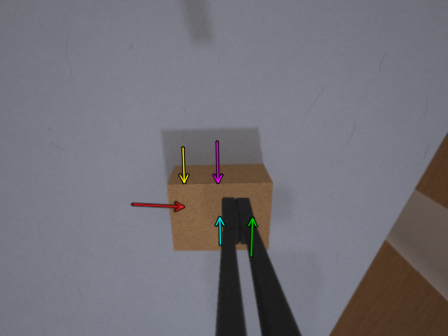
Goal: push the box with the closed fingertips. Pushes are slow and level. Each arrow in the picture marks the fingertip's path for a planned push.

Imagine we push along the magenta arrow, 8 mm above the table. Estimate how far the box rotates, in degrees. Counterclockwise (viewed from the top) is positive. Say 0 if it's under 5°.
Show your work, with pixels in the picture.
The push goes from [217, 141] to [218, 182].
In the picture, it goes mostly down.
The center of mass is at [219, 206]. Projected to the push's height, it's at [219, 200].
The push's line passes through the center of mass.
Pushing down, through the center of mass, slides it with almost no turn.
Answer: 0
